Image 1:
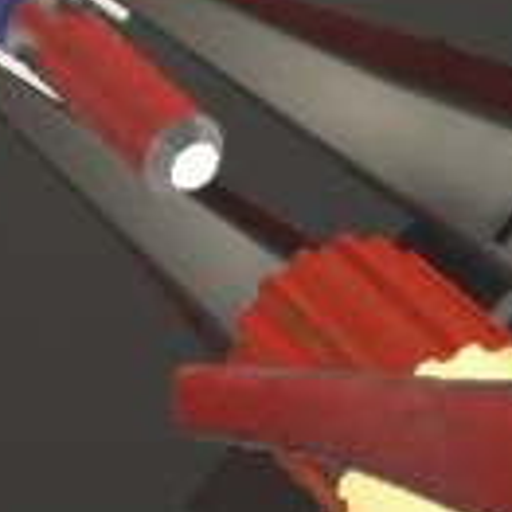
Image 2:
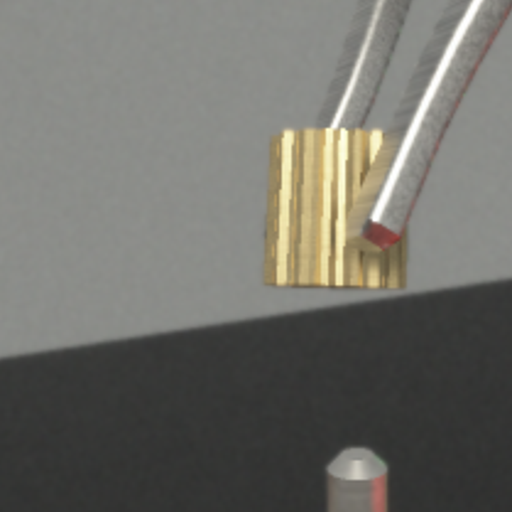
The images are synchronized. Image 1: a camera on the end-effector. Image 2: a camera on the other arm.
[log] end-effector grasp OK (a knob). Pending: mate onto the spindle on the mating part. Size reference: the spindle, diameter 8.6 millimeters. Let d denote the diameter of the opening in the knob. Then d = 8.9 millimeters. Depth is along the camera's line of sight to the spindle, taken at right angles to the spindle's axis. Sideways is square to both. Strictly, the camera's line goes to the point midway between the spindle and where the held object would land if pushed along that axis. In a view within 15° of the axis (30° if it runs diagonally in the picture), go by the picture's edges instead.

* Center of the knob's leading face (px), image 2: (334, 287)
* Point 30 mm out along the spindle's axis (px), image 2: (357, 240)
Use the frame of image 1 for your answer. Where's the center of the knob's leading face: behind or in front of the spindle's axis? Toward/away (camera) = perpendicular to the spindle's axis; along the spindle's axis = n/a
Behind
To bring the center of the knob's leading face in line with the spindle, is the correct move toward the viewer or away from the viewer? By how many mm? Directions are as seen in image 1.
2.7 mm toward
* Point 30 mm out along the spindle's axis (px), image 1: (386, 345)
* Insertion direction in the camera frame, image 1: [-0.59, -0.54, 0.61]
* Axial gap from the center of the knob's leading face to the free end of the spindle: 23.8 mm
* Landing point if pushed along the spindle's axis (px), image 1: (187, 203)
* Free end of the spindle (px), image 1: (194, 166)
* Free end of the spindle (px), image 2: (357, 453)
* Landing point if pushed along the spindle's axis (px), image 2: (334, 460)
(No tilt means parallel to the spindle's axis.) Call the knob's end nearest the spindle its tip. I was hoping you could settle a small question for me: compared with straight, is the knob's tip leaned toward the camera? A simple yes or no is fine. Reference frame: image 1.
No
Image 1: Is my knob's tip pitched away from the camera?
Yes.
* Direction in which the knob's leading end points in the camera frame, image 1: [-0.47, -0.43, 0.77]
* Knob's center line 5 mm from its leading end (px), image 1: (361, 370)
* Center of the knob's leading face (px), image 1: (334, 343)
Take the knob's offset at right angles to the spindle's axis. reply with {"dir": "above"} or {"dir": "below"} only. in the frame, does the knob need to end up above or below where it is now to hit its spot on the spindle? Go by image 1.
{"dir": "above"}
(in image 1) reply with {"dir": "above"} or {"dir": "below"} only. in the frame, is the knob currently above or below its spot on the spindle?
{"dir": "below"}
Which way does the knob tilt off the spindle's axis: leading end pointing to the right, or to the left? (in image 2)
Left
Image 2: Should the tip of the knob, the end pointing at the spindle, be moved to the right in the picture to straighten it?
Yes
